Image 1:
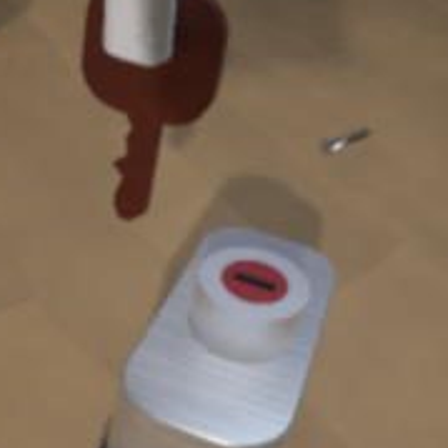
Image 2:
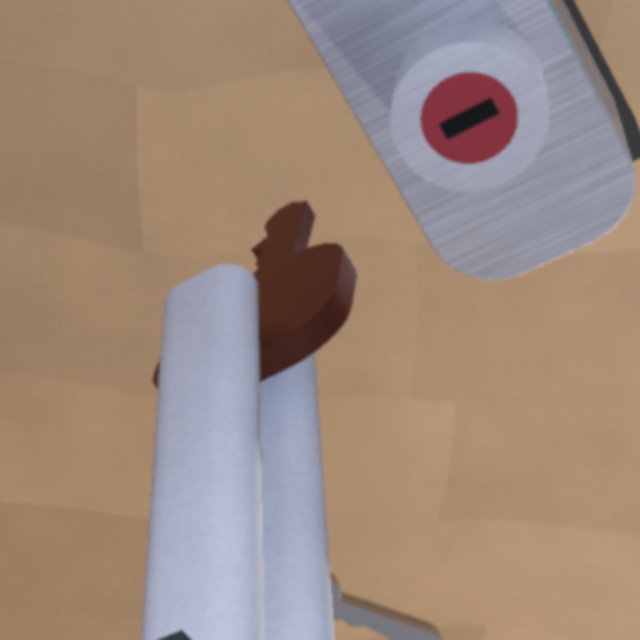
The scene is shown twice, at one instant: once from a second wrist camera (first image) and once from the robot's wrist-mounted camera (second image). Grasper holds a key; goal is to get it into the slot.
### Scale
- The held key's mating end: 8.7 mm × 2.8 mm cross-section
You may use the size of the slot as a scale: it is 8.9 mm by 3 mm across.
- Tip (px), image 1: (126, 216)
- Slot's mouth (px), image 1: (254, 281)
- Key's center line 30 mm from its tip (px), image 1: (146, 90)
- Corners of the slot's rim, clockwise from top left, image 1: (236, 271), (276, 283), (273, 292), (233, 278)
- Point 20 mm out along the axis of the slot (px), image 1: (277, 202)
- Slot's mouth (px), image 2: (469, 118)
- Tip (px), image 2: (289, 212)
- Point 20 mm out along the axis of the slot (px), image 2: (469, 166)
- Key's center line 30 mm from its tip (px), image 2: (264, 296)
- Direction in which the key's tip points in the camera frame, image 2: [0.17, -0.44, 0.88]
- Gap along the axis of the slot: 5 mm
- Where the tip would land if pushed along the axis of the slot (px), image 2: (292, 201)
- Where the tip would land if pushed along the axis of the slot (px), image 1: (123, 233)

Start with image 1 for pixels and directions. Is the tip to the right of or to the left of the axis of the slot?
Left

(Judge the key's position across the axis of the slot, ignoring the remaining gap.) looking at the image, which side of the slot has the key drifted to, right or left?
left

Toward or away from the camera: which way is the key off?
Away from the camera

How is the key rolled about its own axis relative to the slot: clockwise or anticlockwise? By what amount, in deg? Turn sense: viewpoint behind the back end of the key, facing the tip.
0 deg

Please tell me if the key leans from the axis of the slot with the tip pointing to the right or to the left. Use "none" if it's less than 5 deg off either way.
none

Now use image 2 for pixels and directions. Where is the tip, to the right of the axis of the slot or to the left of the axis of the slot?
Left
